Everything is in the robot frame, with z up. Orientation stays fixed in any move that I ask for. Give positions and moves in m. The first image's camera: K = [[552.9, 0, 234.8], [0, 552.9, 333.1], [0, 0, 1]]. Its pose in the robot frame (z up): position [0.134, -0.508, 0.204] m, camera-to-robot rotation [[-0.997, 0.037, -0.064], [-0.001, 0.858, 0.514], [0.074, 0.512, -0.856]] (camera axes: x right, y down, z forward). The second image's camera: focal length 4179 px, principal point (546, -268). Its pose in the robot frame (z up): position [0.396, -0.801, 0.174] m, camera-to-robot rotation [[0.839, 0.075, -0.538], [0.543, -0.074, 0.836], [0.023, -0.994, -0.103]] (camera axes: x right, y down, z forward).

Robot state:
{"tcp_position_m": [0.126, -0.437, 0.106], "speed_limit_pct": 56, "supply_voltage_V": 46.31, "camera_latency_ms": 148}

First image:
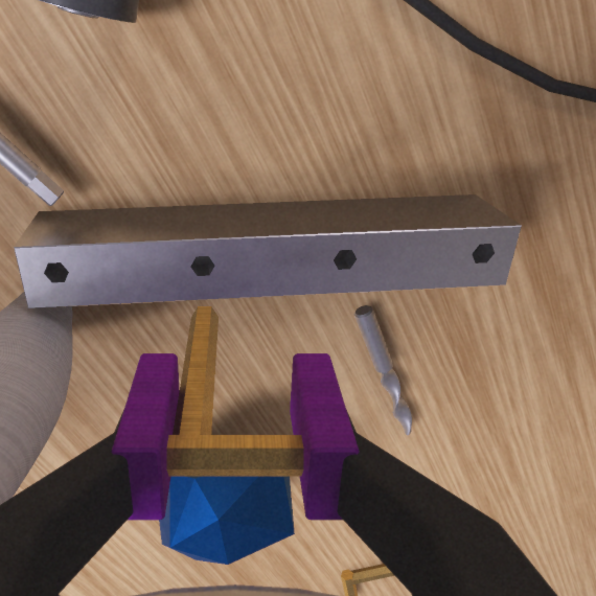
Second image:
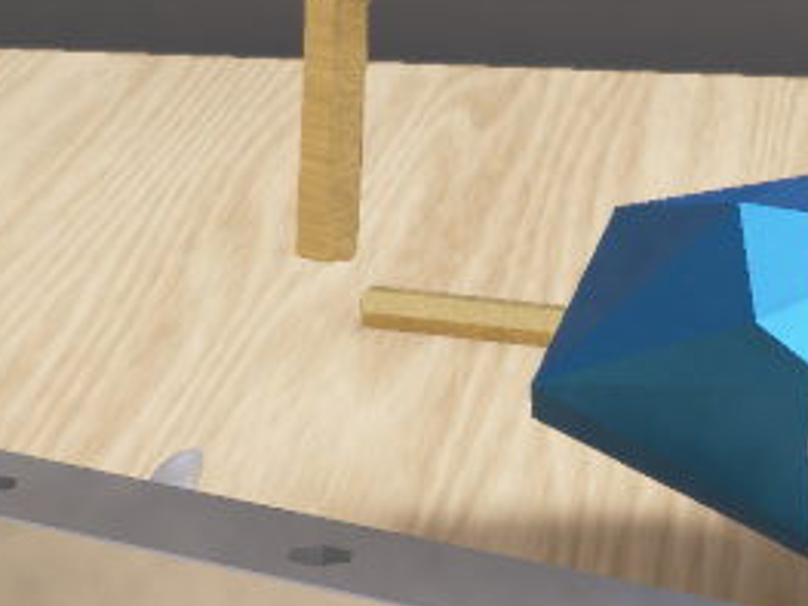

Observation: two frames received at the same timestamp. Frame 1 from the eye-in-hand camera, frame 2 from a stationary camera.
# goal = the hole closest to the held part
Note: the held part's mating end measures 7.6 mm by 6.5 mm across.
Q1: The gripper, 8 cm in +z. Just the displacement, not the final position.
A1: [0.000, 0.000, 0.080]
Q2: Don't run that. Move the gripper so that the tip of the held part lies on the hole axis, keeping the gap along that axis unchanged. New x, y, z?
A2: [0.126, -0.437, 0.106]
